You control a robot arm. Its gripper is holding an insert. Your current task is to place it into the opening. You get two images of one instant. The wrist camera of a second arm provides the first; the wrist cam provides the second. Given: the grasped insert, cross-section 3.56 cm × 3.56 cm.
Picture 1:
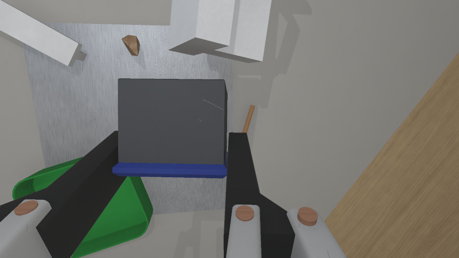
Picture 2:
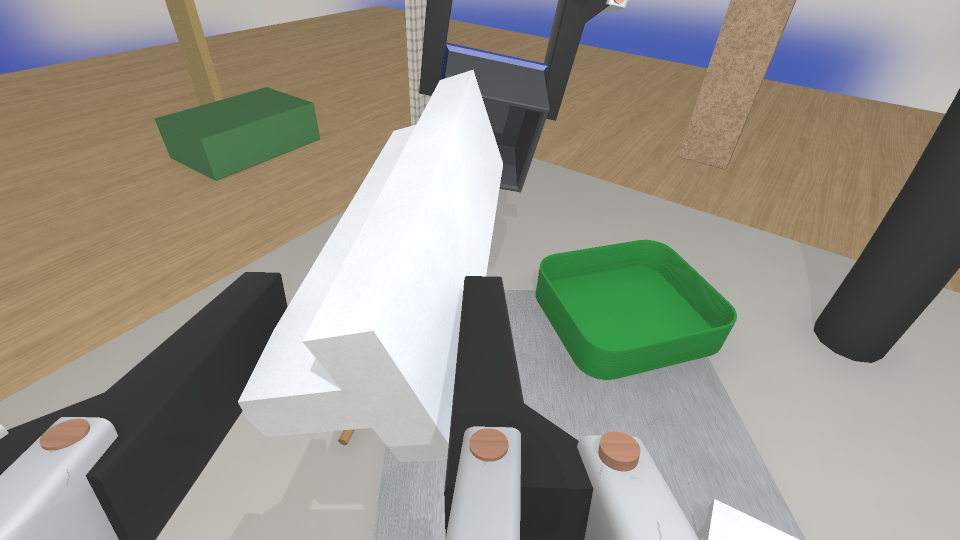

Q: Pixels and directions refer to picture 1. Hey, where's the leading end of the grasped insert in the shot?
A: (220, 54)

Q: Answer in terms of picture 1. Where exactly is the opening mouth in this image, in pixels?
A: (183, 87)

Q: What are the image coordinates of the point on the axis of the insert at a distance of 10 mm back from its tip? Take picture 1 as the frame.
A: (223, 29)

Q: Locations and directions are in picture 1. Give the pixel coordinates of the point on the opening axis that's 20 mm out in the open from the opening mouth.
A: (183, 43)

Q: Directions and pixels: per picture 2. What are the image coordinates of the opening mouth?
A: (485, 145)

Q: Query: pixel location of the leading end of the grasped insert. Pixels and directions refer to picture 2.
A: (443, 132)

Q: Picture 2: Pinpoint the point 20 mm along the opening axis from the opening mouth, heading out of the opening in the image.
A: (485, 175)

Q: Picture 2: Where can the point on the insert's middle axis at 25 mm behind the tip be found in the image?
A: (430, 164)

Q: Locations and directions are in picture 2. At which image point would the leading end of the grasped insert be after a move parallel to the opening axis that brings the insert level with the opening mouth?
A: (445, 115)

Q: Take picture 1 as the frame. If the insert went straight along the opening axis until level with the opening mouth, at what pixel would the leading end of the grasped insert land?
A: (220, 83)

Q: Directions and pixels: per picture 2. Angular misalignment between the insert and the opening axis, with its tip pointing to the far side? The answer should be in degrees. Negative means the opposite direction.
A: 7.3

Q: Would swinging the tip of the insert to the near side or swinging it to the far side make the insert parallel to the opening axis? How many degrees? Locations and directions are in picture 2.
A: 7.3° to the near side

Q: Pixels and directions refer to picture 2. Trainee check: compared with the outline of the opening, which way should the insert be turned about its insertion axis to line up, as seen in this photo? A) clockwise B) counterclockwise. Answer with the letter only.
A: A

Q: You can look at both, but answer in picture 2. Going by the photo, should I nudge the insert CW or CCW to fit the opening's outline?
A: Nudge it 30.4° CW.

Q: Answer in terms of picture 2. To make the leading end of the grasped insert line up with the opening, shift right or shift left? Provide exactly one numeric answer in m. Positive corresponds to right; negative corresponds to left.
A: 0.0167

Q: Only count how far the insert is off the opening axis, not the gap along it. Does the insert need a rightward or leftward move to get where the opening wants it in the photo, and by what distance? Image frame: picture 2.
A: Rightward, 16.7 mm

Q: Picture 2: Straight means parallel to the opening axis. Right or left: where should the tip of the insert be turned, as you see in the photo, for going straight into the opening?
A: left

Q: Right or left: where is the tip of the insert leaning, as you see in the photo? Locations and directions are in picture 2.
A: right

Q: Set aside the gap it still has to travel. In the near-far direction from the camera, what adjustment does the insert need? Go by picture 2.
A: Move it farther from the camera.

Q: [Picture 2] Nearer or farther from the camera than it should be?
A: nearer
